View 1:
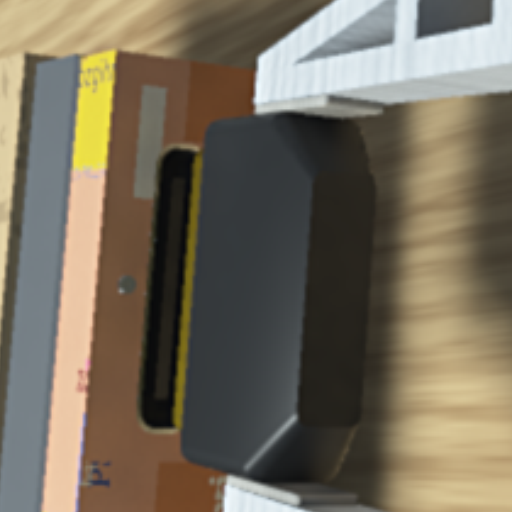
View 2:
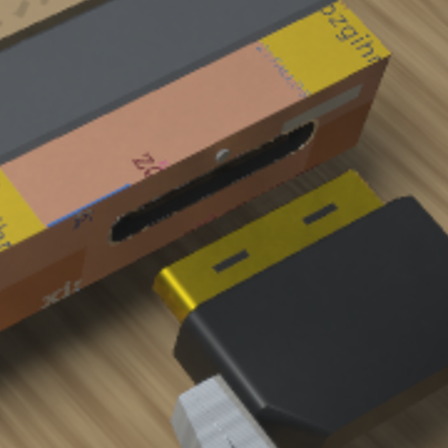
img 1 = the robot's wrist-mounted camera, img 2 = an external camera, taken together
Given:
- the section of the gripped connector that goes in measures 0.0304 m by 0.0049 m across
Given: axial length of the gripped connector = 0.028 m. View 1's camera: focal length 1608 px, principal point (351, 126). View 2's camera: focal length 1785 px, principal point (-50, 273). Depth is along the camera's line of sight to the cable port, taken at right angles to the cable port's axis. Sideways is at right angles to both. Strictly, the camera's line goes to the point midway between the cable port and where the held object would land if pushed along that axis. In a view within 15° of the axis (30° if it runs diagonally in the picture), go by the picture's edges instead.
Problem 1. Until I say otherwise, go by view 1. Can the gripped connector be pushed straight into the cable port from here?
Yes. It's lined up and straight, so slide it straight in.
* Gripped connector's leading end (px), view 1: (204, 288)
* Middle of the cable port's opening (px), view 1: (173, 287)
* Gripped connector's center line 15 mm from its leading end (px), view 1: (271, 294)
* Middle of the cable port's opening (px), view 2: (214, 181)
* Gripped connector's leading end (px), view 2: (255, 228)
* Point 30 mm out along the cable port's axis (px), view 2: (366, 363)
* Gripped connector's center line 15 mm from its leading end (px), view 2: (331, 319)
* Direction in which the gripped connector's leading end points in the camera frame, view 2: [-0.53, -0.73, 0.43]
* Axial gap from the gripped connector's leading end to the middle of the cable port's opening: 8.2 mm
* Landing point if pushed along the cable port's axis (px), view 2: (215, 180)
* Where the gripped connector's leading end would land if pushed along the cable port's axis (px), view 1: (172, 286)
